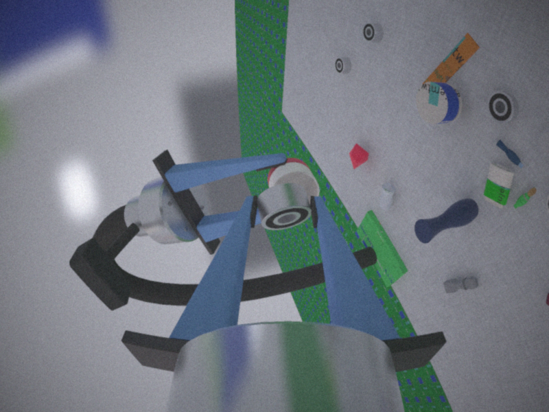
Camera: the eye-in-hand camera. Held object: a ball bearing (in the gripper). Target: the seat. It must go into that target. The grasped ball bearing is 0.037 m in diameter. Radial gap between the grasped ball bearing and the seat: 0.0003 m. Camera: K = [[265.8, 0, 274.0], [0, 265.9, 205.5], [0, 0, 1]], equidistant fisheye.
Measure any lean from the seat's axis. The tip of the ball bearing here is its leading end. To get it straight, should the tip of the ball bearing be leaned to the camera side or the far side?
Lean it 32° to the far side.

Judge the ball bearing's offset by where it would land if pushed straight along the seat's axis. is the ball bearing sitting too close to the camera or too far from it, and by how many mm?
too close to the camera, 12 mm

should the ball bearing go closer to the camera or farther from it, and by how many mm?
farther from the camera, 12 mm

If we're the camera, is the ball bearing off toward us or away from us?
toward us

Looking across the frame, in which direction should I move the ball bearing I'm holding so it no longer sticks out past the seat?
To the right.

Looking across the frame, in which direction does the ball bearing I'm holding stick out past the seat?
To the left.
